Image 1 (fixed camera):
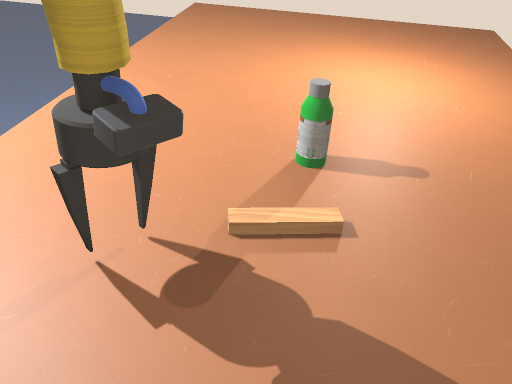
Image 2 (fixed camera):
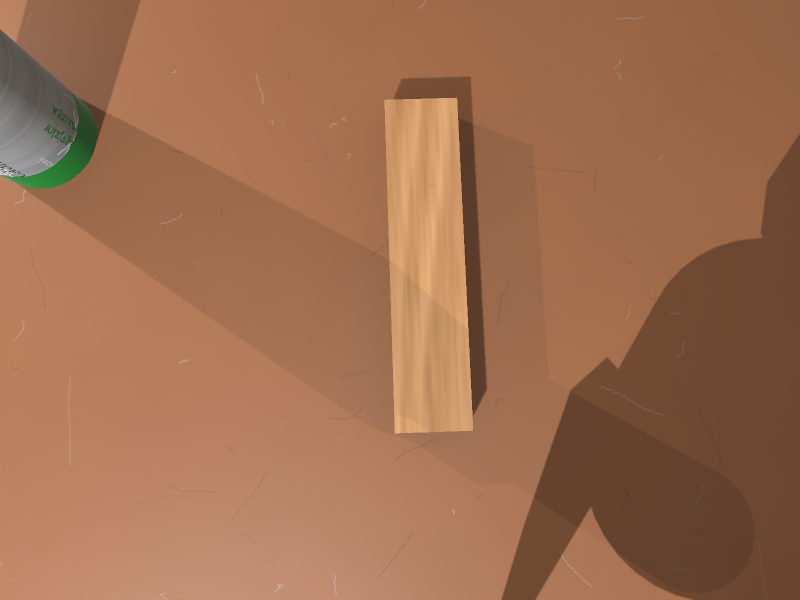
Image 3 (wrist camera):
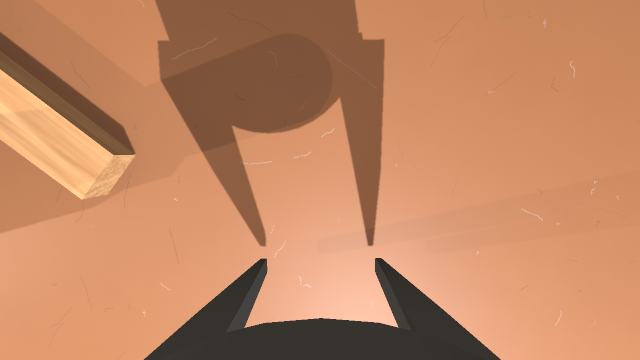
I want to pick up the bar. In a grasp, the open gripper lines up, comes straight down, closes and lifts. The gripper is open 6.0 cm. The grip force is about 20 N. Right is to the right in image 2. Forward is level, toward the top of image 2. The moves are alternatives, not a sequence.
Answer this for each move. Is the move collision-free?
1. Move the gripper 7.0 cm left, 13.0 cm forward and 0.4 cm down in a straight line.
Yes.
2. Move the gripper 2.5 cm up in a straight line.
Yes.
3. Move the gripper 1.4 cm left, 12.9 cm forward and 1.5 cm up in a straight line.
Yes.
